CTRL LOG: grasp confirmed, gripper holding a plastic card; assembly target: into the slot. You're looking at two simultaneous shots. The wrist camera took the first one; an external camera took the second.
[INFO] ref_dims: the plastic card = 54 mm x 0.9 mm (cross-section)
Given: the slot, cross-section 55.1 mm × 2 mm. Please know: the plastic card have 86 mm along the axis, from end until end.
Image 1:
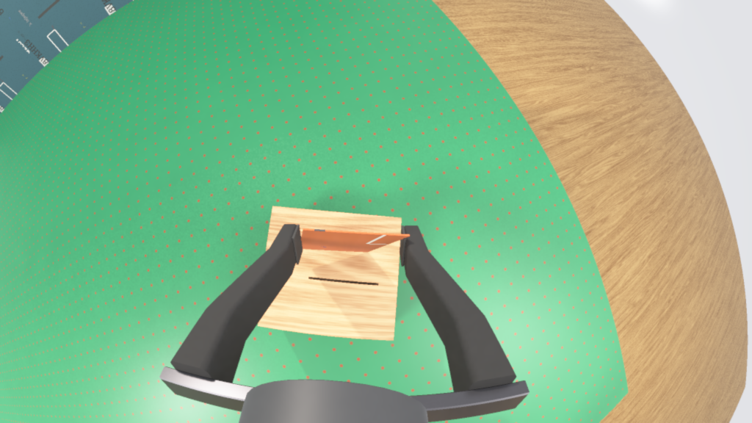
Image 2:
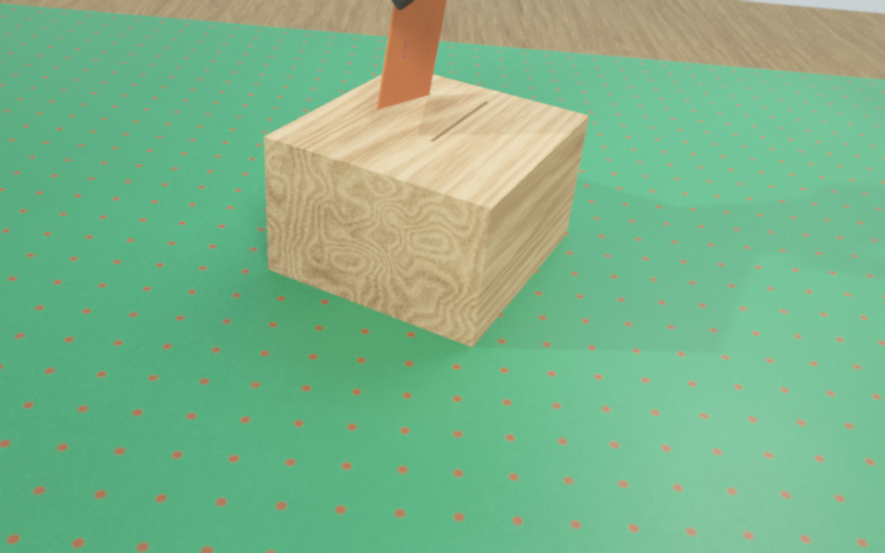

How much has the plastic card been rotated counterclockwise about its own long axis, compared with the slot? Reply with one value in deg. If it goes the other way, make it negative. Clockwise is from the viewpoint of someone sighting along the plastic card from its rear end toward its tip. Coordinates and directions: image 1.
4
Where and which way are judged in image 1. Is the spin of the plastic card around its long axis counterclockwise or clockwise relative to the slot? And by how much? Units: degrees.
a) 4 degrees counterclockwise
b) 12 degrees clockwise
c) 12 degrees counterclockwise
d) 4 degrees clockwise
a
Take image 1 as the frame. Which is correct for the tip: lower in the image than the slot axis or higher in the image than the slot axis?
higher
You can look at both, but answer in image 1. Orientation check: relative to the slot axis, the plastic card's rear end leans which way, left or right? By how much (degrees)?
12 degrees right
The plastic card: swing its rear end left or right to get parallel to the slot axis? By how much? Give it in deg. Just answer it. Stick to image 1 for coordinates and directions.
12 degrees left
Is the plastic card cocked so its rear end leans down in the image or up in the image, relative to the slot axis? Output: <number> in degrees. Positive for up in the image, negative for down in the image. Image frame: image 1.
-2
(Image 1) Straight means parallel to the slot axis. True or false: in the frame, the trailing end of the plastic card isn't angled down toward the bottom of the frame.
False
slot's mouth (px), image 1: (343, 281)
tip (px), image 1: (333, 250)
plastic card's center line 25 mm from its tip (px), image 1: (338, 246)
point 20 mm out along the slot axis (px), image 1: (342, 280)
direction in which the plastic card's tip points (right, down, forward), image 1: [-0.26, 0.24, 0.94]
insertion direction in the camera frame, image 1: [-0.06, 0.28, 0.96]
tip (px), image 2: (404, 101)
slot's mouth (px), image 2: (460, 120)
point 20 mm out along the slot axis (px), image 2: (465, 76)
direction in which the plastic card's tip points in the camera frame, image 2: [-0.19, 0.90, 0.39]
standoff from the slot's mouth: 5.5 mm
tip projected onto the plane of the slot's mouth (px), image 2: (403, 113)
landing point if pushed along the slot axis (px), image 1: (334, 251)
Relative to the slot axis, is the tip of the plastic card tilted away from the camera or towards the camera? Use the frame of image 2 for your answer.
towards
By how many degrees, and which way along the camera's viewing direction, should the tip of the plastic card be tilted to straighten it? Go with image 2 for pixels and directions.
10° away from the camera
